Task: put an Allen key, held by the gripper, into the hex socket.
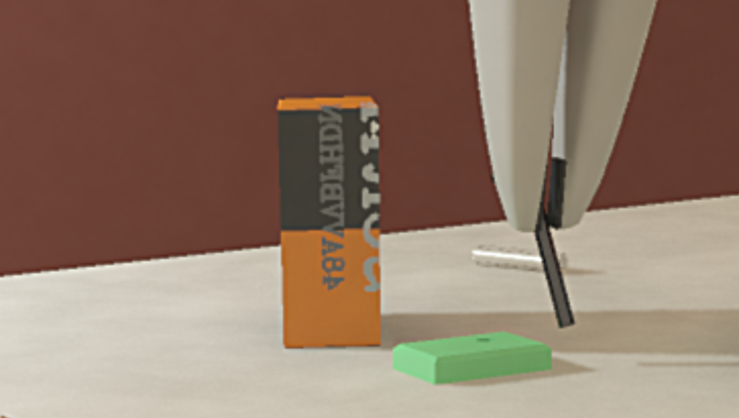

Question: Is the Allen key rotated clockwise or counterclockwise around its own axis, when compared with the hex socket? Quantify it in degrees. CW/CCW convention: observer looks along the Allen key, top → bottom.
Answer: Can't tell exactly from this view: probably between 40° clockwise and 16° counterclockwise. I'd look again from closer, or from another side.

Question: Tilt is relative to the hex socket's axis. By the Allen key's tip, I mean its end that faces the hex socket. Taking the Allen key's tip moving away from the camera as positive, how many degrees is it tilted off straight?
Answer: -12°

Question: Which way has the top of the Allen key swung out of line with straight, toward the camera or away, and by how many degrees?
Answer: Away from the camera, 12°

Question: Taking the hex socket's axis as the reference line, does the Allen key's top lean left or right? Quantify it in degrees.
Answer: 15° left

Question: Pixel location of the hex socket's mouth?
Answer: x=484, y=340

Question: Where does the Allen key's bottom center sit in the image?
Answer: x=567, y=326

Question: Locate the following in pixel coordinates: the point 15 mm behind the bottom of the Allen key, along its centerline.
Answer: x=553, y=275

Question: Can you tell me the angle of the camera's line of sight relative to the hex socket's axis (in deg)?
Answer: 79

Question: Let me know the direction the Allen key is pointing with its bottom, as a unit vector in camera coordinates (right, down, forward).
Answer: [0.25, 0.97, -0.04]

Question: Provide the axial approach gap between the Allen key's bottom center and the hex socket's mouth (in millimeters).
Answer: 3.1

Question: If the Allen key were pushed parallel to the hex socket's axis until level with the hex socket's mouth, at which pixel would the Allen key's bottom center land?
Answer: x=567, y=337
